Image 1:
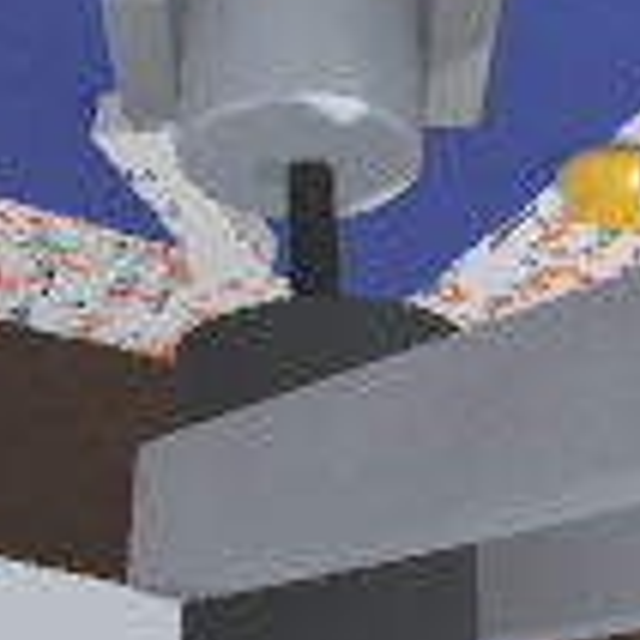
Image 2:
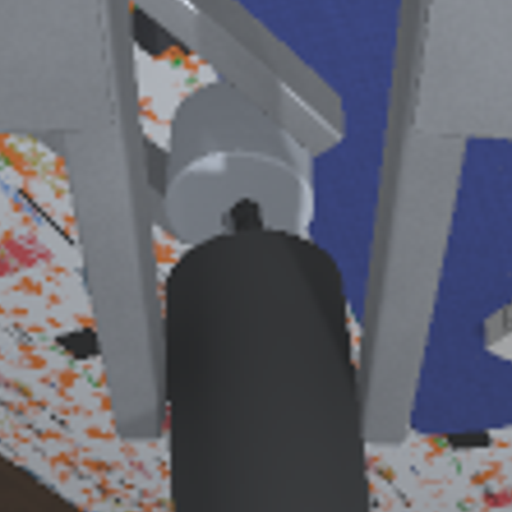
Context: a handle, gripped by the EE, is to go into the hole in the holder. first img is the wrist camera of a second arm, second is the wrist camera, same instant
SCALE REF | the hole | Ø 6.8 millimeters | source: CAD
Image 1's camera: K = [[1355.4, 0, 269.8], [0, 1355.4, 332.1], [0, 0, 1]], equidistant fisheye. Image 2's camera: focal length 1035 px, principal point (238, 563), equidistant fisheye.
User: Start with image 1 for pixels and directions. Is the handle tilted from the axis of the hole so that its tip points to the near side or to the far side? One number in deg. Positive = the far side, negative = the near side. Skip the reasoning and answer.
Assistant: -1
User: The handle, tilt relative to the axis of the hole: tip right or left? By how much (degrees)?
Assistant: left, 3 degrees
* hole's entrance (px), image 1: (280, 172)
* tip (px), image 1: (309, 169)
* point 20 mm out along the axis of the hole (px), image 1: (276, 322)
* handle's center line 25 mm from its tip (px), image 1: (319, 364)
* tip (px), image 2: (245, 209)
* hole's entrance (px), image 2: (237, 220)
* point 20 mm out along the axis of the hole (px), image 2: (236, 292)
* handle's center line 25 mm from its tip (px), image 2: (253, 299)
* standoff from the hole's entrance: 0.3 mm
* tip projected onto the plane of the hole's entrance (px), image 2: (245, 208)
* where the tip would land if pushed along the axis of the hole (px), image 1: (309, 167)
